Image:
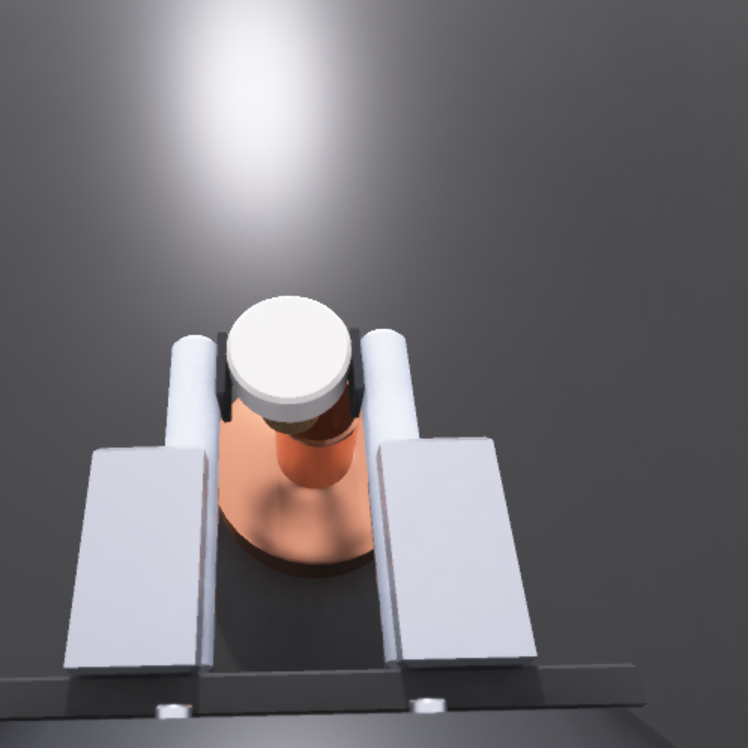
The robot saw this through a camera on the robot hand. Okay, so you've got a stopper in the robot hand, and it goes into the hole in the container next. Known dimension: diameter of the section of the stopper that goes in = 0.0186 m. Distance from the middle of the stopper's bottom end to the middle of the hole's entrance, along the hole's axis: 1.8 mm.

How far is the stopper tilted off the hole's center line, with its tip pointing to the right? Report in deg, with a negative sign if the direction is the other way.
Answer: +1
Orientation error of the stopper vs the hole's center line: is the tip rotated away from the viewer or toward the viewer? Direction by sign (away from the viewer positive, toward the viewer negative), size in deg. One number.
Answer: +2
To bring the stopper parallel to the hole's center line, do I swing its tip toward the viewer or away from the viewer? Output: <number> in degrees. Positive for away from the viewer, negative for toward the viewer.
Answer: -2
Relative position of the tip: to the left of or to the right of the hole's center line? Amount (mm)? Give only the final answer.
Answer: 6.9 mm left
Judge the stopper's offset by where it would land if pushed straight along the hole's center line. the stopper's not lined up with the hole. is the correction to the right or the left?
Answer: to the right
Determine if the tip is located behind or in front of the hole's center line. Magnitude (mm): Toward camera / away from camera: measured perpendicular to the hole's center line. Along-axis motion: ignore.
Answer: 1.4 mm in front
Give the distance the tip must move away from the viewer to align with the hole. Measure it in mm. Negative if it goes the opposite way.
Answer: +1.4
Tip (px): (290, 406)
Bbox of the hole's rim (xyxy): [279, 372, 356, 440]
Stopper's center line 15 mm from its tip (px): (289, 377)
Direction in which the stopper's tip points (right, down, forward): [0.03, 0.50, 0.87]
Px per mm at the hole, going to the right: 4.0
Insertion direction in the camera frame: [0.02, 0.53, 0.85]
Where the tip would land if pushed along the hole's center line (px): (290, 409)
